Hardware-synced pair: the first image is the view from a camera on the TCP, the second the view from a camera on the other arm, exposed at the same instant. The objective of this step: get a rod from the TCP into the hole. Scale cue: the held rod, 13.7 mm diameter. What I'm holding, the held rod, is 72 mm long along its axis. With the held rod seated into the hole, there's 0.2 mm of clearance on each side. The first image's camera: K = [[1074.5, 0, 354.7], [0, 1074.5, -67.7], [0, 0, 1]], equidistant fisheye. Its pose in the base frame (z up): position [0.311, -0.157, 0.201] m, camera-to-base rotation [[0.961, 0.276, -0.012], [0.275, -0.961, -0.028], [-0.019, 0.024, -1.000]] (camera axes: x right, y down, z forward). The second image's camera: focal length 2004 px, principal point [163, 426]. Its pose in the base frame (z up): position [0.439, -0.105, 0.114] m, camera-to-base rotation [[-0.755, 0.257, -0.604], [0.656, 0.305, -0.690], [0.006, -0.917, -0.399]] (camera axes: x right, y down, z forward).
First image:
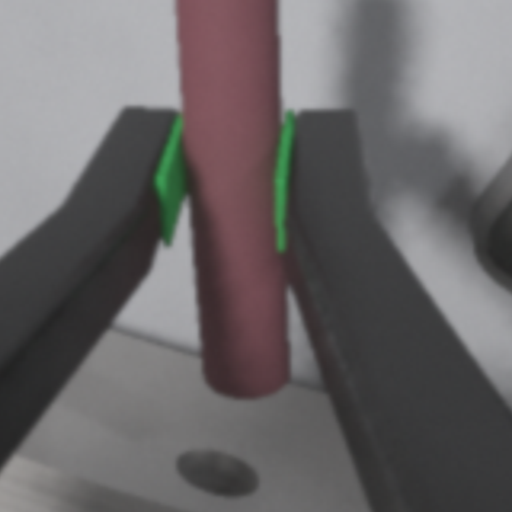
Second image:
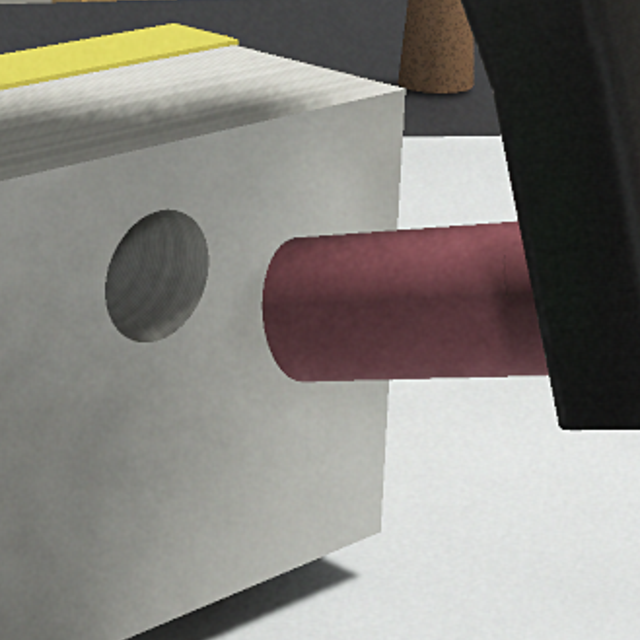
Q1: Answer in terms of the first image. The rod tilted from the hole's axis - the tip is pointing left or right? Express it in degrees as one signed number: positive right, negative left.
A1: 15.1
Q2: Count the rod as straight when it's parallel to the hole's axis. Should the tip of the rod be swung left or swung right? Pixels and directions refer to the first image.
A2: It should be swung left.
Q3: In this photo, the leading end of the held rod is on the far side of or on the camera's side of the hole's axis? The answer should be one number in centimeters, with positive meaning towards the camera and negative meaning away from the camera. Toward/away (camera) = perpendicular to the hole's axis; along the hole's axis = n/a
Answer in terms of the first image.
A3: 0.22
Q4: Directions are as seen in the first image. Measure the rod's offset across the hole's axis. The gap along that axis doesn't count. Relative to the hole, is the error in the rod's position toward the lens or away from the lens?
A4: Toward the lens
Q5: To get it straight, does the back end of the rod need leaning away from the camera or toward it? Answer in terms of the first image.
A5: Away from the camera
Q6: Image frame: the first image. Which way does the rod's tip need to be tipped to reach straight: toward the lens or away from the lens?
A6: Toward the lens, by 14.9°.
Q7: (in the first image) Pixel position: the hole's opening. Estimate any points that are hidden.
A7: [217, 472]
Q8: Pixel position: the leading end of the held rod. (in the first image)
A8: [246, 372]
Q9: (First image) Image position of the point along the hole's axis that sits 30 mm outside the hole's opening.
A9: [264, 313]
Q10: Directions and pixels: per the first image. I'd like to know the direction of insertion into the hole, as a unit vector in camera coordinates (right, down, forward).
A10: [-0.28, 0.96, 0.03]
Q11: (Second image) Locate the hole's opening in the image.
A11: [158, 276]
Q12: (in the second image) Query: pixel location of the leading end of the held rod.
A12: [301, 309]
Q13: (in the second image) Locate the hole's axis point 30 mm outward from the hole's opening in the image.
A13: [372, 359]
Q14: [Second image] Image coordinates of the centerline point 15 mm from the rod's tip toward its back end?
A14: [443, 302]
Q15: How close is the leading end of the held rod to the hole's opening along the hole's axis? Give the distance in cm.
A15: 2.06 cm
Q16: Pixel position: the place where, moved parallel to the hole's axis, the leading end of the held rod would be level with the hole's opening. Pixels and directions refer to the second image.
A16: [158, 256]
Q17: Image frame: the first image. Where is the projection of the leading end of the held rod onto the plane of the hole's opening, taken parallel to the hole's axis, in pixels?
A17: [215, 479]
